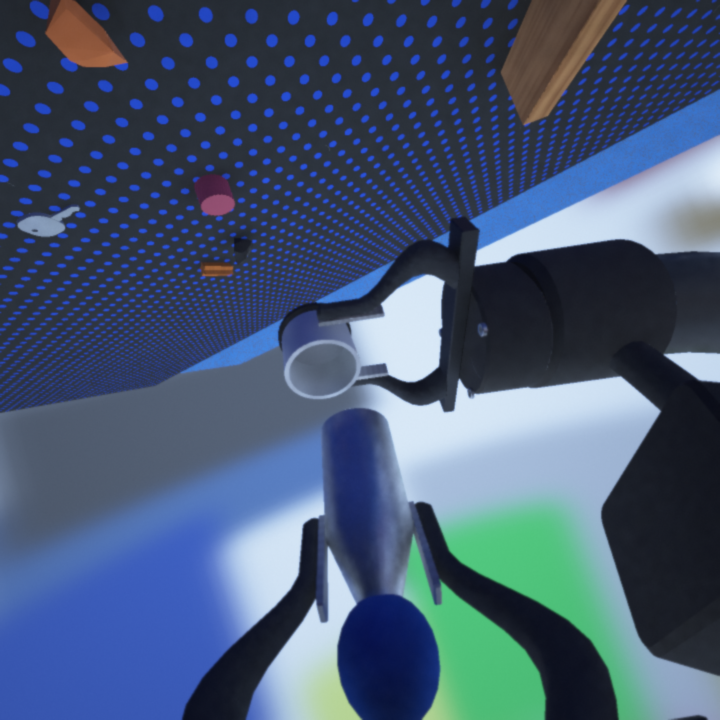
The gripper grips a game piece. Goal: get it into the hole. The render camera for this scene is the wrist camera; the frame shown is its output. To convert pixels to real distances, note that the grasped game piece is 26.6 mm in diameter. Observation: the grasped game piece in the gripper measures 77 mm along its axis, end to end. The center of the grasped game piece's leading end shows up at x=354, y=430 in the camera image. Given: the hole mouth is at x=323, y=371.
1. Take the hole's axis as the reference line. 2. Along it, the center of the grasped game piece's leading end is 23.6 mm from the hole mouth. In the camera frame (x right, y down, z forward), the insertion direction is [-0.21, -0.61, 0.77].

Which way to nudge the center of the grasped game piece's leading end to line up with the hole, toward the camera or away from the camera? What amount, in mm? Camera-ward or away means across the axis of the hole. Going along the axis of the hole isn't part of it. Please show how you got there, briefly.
Leading end at x=354, y=430, hole at x=323, y=371
Gap along the axis ≈ 23.6 mm
Pushed straight in, it lands at x=343, y=388
Its miss has a component of 21.7 px away from the camera
Scale that way ≈ 1.7 px/mm
Offset = 21.7 / 1.7 = 12.8 mm
So: Toward, 12.8 mm
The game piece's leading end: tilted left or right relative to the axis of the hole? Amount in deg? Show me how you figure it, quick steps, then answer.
Leading end at x=354, y=430
50 mm back along its center line: x=376, y=578
If it were straight, that would be at x=396, y=573
The difference has a component of 20.5 px left
At about 3.71 px/mm, that's 20.5 / 3.71 = 5.5 mm
Its back end leans asin(5.5 / 50) = 6° that way, so its leading end points right
So: Right, 6°
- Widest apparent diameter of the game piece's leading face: 66 px
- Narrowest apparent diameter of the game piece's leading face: 41 px
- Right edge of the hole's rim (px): x=356, y=362
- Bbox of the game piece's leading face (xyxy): [322, 407, 387, 449]
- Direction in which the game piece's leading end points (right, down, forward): [-0.10, -0.64, 0.77]
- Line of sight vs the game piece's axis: 53°
